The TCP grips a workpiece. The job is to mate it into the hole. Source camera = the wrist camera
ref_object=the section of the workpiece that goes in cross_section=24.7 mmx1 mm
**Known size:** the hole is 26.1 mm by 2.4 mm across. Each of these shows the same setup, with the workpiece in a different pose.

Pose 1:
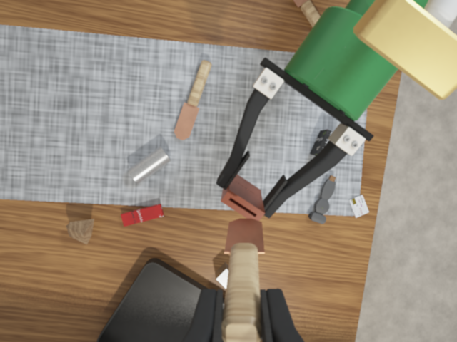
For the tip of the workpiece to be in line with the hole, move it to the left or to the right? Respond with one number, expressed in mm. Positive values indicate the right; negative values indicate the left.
-2.0
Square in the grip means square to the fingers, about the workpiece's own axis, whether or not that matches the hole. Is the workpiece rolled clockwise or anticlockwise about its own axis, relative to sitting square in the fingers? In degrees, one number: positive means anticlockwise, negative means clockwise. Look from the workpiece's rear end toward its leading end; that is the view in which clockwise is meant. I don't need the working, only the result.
0
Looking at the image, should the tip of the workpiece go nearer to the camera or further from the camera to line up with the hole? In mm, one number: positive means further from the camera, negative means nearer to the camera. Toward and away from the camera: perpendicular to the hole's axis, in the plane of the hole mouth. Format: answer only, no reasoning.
-3.2
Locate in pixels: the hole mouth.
(242, 207)
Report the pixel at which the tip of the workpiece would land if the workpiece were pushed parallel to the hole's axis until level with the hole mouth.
(245, 211)
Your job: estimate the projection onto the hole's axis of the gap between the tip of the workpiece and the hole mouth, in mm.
16.0

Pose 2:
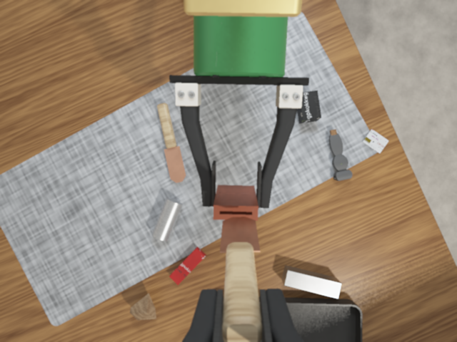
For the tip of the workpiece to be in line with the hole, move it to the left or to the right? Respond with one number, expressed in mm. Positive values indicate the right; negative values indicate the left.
-2.5
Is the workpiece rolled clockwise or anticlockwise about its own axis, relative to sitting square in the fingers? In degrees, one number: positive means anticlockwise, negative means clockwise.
0
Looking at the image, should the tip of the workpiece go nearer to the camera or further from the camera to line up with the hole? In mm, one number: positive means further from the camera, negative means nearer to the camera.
-0.2
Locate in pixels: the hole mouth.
(235, 213)
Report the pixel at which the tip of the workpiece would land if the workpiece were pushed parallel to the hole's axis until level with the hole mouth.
(238, 213)
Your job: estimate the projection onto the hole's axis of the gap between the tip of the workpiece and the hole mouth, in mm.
8.7
